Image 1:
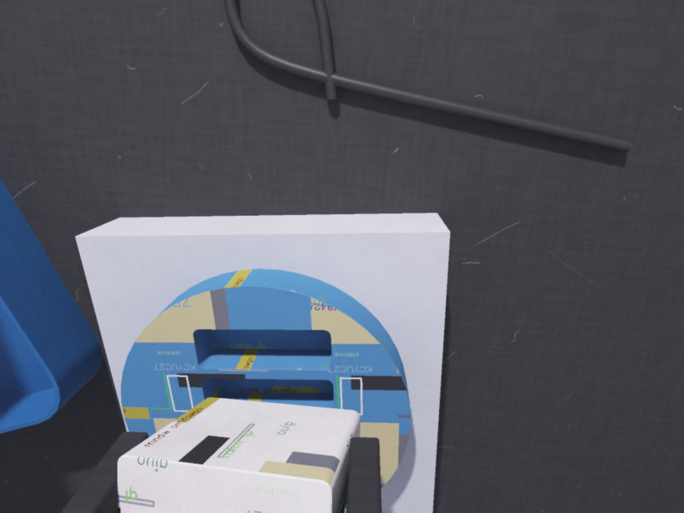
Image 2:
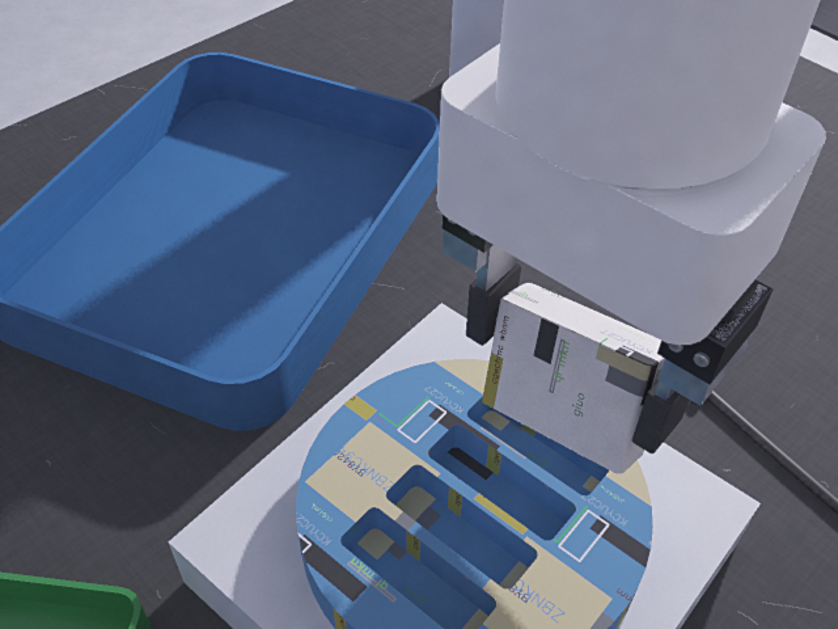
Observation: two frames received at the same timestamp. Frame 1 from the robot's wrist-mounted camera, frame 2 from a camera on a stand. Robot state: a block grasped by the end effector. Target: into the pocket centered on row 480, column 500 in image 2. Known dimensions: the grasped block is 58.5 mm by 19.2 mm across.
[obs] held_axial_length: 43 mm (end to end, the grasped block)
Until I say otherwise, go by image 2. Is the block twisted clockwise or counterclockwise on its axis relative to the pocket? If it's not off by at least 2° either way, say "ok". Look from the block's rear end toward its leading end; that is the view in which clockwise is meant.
ok

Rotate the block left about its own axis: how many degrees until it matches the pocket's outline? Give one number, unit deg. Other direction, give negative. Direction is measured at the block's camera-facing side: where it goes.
0.3

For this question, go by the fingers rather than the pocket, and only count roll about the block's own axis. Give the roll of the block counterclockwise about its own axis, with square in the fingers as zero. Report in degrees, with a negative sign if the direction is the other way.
-1.0

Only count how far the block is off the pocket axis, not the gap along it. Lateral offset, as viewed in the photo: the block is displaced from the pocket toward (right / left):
Right

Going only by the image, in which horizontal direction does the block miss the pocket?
Rightward

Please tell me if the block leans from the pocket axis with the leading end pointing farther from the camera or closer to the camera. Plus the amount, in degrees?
20.4° closer

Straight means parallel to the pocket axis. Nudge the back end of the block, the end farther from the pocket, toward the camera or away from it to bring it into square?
Toward the camera

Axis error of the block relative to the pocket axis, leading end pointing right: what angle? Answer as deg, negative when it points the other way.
-1.4

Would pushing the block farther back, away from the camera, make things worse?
Yes

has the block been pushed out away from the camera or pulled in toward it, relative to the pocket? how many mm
pushed out away from the camera, 6.1 mm
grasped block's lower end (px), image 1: (279, 429)
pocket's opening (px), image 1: (268, 397)
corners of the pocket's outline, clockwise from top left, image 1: (200, 378), (333, 379), (334, 416), (207, 414)
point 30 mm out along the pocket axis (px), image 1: (249, 450)
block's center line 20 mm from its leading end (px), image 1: (256, 458)
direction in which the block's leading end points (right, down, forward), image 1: [0.20, -0.01, 0.98]
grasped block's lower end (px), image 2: (560, 426)
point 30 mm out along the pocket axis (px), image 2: (507, 435)
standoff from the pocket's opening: 33.4 mm
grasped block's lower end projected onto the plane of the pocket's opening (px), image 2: (548, 476)
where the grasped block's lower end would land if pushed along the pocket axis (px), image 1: (295, 372)

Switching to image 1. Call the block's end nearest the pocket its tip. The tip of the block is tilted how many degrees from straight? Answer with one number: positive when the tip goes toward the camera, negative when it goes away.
-15.5°

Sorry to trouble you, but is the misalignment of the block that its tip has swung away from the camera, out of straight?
Yes
